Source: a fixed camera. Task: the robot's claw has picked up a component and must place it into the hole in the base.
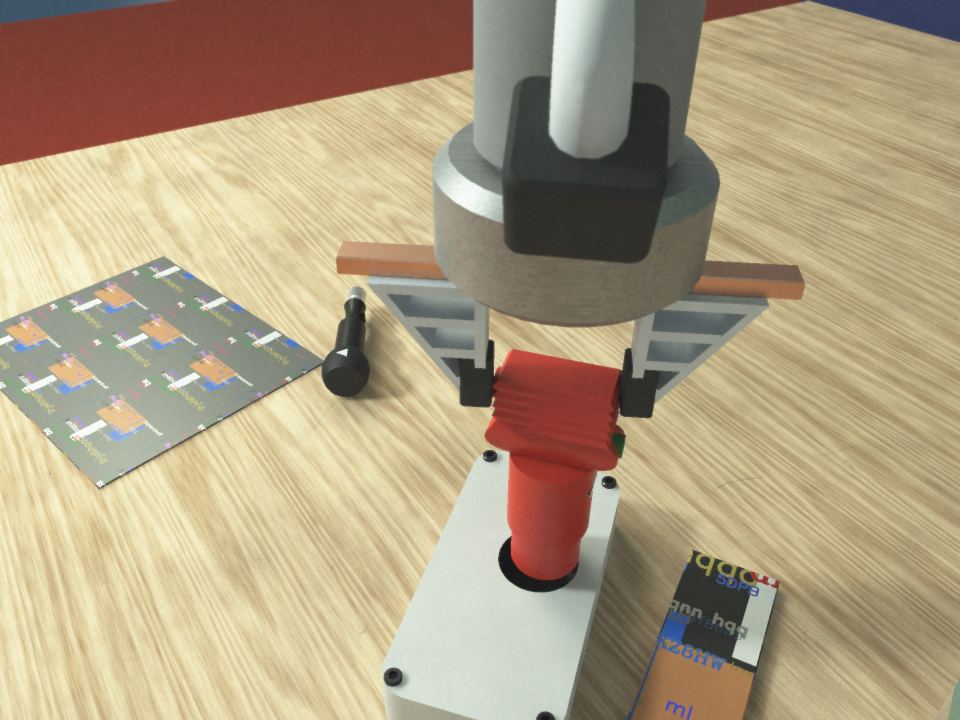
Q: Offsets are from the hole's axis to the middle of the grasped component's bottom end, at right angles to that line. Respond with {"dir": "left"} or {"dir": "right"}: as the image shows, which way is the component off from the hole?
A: {"dir": "right"}
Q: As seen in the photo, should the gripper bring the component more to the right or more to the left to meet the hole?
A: It should bring it more to the left.
